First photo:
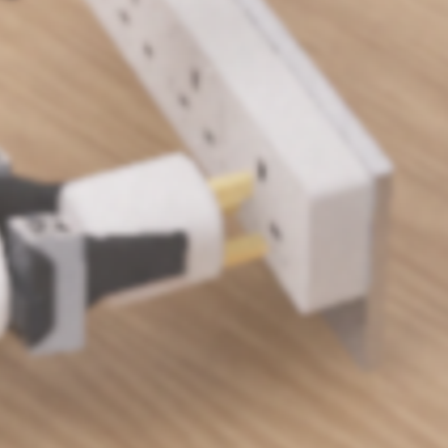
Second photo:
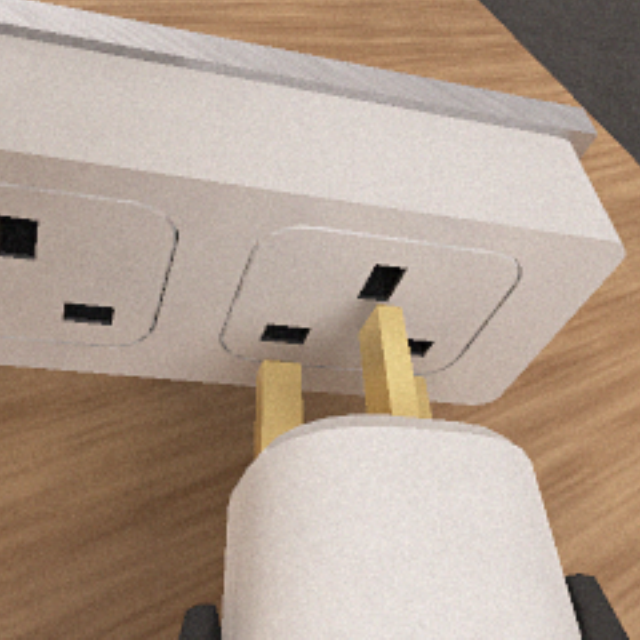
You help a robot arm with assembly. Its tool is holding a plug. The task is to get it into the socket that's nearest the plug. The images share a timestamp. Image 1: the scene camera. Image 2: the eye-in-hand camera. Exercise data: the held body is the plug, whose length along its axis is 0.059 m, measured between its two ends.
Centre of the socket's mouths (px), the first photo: x=261, y=189
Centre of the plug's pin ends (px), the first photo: x=251, y=199
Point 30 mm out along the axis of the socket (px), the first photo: x=176, y=214
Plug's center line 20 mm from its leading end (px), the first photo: x=195, y=216
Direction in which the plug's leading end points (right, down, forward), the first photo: [0.89, -0.30, 0.35]
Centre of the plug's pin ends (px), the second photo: x=362, y=342
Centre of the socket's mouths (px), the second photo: x=366, y=310
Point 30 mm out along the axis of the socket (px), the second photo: x=394, y=549
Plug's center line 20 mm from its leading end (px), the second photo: x=378, y=495
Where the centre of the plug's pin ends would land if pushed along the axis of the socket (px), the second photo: x=359, y=320
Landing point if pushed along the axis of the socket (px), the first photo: x=261, y=196
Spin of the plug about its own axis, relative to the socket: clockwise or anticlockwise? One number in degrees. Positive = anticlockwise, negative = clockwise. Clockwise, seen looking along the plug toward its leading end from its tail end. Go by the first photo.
-2.1
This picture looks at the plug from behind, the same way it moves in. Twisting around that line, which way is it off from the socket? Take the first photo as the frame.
Clockwise.
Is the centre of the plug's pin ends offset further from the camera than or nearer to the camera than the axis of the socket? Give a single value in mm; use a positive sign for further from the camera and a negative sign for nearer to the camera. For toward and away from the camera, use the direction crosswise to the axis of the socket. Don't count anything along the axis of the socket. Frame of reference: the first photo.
2.2
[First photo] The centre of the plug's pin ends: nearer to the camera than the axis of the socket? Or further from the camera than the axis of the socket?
Further
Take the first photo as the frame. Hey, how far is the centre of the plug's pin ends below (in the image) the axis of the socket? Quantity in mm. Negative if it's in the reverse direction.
2.3
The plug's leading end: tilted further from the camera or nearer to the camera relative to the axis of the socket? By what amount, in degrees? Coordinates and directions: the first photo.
0.0°
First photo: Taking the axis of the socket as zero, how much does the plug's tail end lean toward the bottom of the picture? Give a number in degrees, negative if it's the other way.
0.0
